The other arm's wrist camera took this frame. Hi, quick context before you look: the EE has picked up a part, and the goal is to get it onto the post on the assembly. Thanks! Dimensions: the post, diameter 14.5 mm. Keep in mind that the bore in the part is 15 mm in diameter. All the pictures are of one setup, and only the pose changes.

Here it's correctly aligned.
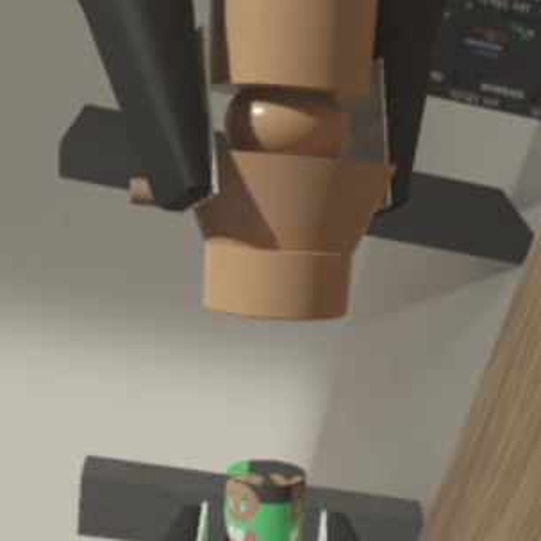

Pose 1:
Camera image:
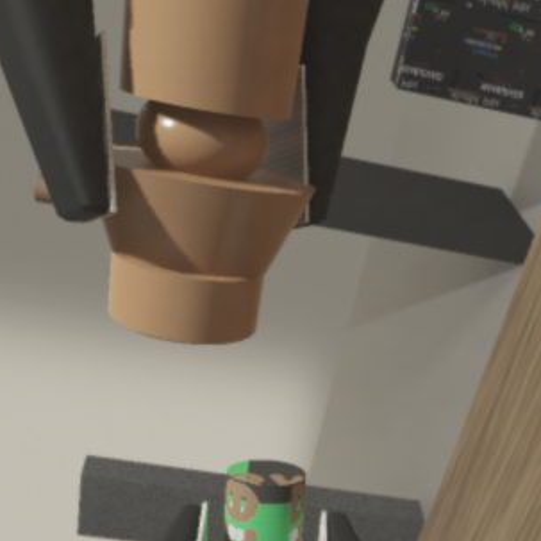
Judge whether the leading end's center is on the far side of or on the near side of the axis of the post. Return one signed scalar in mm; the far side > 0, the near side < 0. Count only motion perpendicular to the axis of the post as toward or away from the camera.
-2.1
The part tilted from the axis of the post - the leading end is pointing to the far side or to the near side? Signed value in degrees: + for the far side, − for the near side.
9
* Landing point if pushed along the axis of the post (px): [180, 472]

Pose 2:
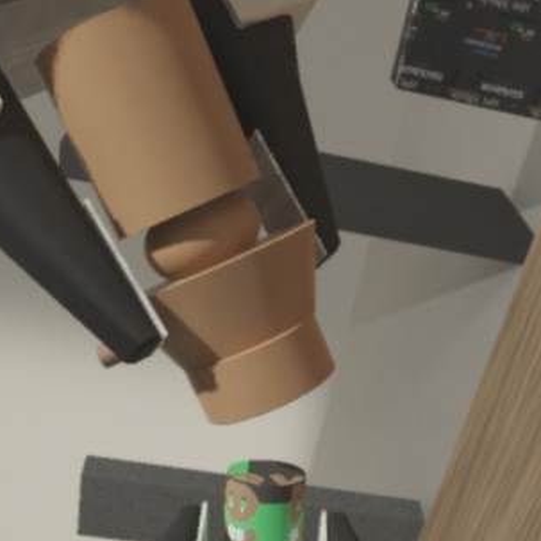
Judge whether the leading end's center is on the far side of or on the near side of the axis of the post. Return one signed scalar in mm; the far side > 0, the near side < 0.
0.1
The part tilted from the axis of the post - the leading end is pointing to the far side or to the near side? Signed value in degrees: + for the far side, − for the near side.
1
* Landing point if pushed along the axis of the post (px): [267, 471]

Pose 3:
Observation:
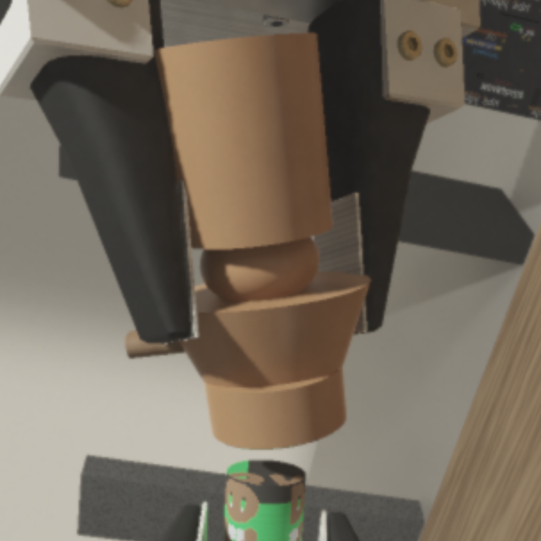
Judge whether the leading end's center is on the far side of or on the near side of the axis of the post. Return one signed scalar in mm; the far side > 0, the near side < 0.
2.1
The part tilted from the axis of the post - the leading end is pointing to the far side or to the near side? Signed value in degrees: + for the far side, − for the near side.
6
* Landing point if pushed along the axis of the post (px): [276, 468]

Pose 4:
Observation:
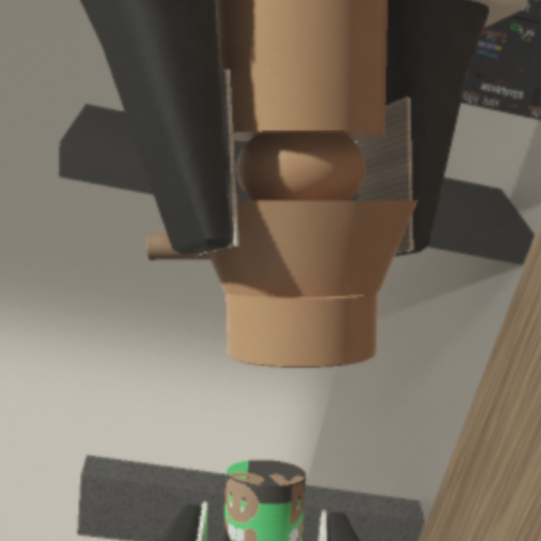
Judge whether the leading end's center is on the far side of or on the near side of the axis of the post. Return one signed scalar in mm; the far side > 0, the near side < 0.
-6.2
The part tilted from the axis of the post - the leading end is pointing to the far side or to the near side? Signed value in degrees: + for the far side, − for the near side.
-1
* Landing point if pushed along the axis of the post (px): [293, 485]
